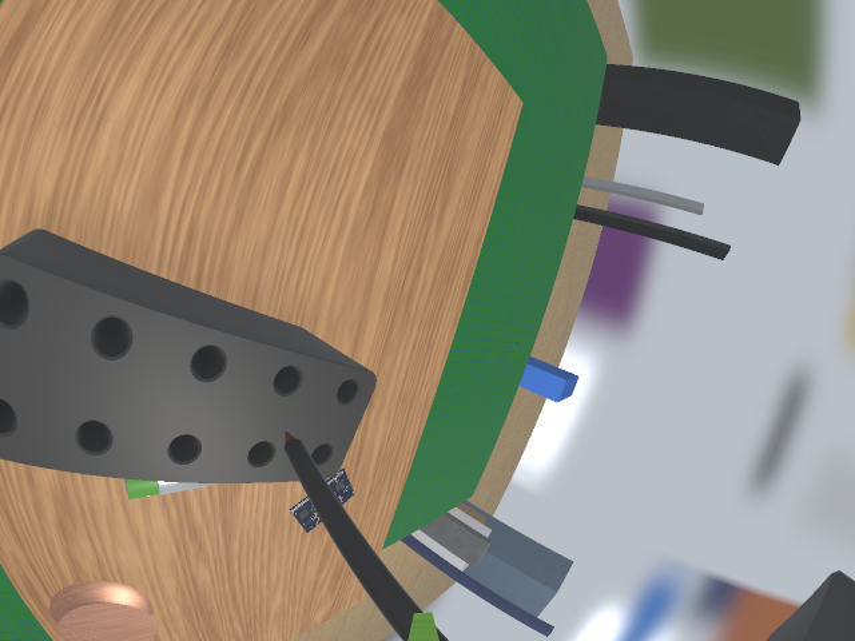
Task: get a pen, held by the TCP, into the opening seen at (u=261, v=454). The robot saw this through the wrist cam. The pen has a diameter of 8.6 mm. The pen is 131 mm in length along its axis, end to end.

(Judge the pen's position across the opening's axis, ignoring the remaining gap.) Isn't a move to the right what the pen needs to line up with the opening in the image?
No
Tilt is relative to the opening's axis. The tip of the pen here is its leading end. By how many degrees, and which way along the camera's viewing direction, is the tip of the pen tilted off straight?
12° away from the camera
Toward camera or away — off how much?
1.8 mm toward the camera.
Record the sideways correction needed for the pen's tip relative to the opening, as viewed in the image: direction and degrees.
Left, 10°
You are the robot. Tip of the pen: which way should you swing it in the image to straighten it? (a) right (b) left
b
